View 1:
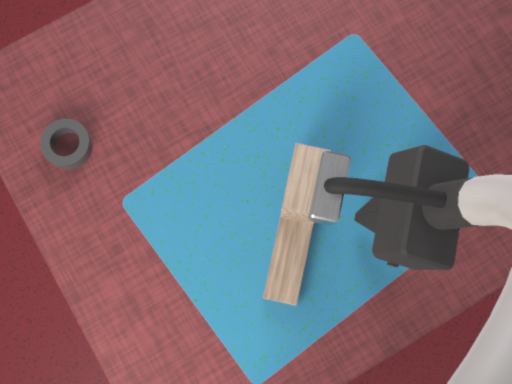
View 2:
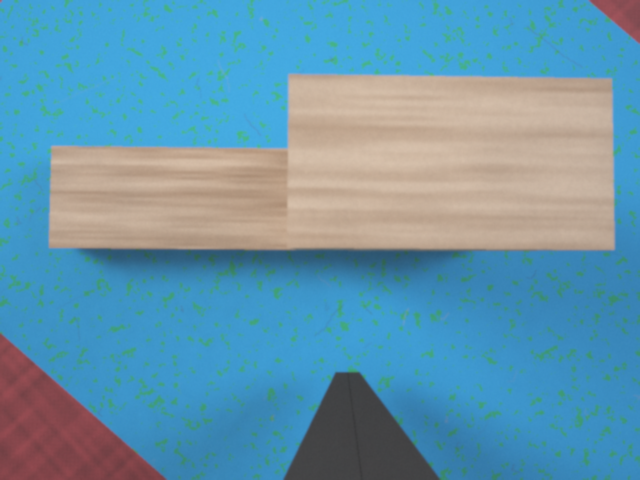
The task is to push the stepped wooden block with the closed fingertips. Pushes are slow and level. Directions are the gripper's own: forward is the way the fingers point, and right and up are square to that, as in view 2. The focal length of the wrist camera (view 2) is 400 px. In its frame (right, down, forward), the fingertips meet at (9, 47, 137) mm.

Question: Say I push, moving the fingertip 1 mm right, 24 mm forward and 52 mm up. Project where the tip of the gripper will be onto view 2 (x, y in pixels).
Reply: (350, 213)

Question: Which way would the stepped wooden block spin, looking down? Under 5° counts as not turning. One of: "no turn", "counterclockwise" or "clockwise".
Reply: no turn

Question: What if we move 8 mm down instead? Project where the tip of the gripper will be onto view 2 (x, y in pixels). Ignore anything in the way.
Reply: (346, 397)

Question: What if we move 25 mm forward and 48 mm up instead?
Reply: (347, 221)

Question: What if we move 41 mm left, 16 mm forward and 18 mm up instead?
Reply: (230, 307)

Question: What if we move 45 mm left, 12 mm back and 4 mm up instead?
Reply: (205, 397)
